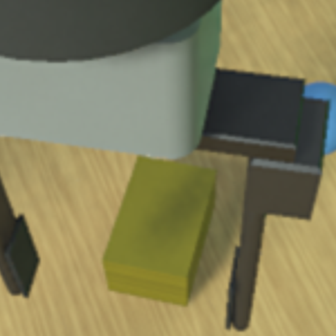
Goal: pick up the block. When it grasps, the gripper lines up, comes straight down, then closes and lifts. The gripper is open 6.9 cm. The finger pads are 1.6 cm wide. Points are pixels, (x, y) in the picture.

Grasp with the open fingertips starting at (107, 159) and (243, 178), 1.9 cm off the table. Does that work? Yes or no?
Yes
